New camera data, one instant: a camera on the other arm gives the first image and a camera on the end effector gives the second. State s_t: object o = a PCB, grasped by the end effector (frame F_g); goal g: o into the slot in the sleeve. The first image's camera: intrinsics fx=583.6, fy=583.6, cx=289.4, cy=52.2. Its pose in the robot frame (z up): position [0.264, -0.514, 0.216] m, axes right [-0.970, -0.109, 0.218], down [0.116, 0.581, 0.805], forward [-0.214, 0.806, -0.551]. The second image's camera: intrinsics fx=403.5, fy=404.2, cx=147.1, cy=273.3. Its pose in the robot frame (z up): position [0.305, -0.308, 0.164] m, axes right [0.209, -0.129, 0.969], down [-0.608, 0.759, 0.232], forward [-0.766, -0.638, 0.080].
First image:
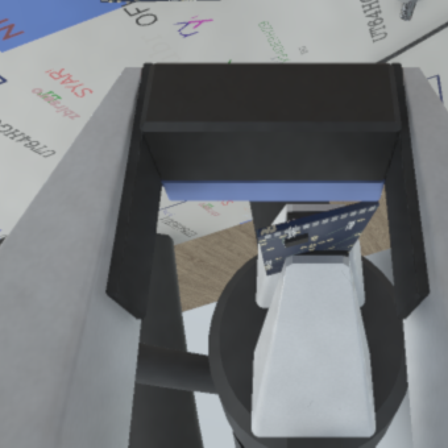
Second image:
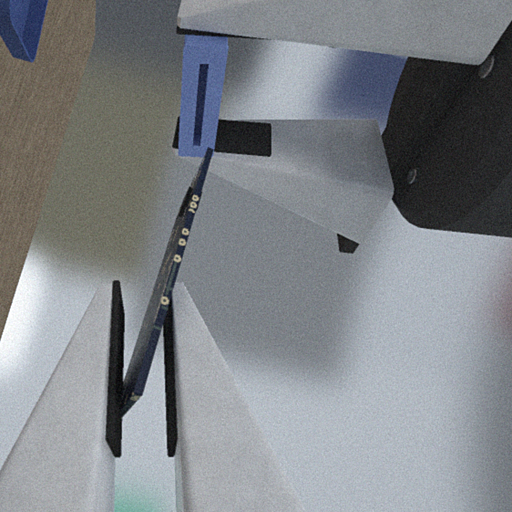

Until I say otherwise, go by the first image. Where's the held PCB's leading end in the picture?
(318, 216)

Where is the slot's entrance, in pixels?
(274, 169)

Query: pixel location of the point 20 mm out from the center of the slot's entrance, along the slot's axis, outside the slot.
(276, 214)

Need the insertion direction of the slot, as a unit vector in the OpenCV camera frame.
[0.00, -0.61, -0.80]

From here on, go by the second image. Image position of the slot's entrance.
(200, 108)

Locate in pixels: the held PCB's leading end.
(194, 182)

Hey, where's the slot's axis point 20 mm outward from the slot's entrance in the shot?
(197, 154)

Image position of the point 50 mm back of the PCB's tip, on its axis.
(145, 341)

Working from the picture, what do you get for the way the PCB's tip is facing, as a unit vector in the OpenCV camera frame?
[0.27, -0.80, 0.54]

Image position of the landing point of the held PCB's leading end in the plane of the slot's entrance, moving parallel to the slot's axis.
(197, 133)

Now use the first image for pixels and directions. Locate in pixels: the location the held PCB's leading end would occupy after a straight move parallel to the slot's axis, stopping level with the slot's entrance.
(323, 168)

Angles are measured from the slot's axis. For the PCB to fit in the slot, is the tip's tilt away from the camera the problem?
No

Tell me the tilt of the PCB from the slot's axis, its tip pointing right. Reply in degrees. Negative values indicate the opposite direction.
1

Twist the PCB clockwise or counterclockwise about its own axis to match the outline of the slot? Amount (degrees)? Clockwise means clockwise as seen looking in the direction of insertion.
Counterclockwise, 15 degrees

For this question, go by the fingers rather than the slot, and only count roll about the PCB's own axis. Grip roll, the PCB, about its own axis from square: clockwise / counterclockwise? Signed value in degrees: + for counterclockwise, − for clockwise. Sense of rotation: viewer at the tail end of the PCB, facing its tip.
-15
